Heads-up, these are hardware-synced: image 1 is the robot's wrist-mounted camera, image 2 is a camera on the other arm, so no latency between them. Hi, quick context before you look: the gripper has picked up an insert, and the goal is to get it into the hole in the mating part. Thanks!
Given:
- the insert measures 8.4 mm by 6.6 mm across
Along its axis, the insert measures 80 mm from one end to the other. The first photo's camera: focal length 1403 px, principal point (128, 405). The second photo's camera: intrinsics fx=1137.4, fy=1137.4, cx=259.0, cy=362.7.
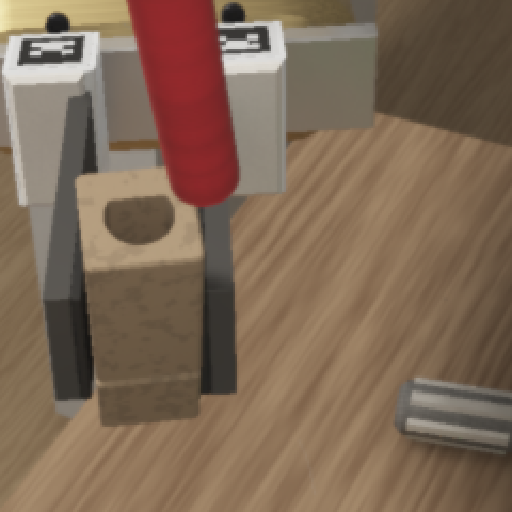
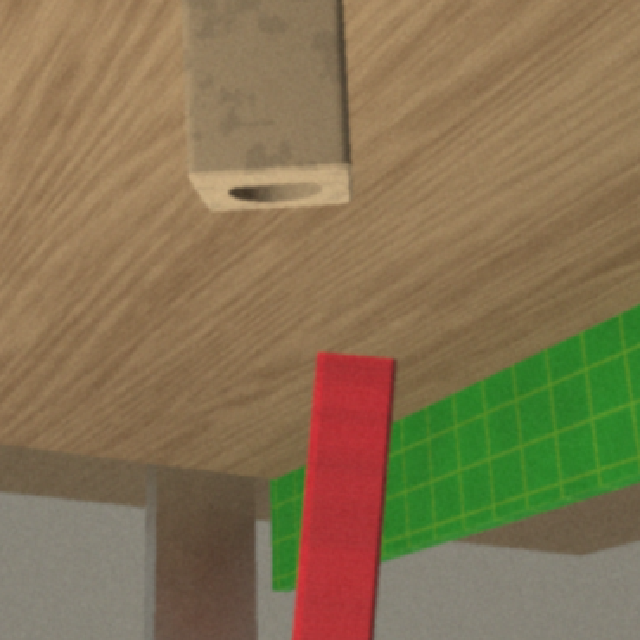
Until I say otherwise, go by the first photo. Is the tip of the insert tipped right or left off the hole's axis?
right
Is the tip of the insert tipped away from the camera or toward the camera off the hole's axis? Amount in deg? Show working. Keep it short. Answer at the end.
If it were straight, the insert would be seen about 37° from end-on
It's seen about 35° from end-on
Its tail end leans 37 - 35 = 2° toward the camera, so its tip points away from the camera
Final answer: 2 degrees away
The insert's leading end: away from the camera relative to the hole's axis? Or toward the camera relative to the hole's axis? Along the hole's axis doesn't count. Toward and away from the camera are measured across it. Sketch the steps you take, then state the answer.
The first photo: tip at (204, 176), hole at (139, 215)
The second photo: tip at (356, 356), hole at (274, 191)
Let g be the gap along the axis, d the offset away from the first photo's camera, and s the offset to the right in the first photo
s ≈ 8.0 mm
In the first photo it looks 4.2 mm out along the axis: 0.59 g + 0.81 d - 0.03 s = 4.2
In the second photo it looks 17.3 mm out along the axis: 0.97 g - 0.23 d + 0.01 s = 17.3
Solving: g = 16.2 mm, d = -6.4 mm
Final answer: toward
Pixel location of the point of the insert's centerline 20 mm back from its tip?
(183, 68)
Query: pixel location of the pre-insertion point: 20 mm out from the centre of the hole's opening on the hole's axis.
(135, 114)
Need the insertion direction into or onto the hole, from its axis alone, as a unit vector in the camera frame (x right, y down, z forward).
[0.03, 0.47, 0.88]
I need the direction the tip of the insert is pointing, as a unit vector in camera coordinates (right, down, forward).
[0.16, 0.42, 0.89]
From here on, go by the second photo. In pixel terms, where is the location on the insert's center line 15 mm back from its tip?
(344, 500)
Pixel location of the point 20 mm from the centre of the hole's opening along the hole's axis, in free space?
(283, 391)
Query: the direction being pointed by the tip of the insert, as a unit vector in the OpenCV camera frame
[0.09, -1.00, 0.03]
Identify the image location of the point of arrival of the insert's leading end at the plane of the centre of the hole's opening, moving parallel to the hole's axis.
(349, 202)
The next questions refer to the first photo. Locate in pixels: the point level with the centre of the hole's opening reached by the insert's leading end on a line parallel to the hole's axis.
(202, 255)
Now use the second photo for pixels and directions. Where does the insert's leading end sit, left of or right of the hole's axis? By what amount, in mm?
7.6 mm right
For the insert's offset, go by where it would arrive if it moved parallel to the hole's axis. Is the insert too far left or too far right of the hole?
right
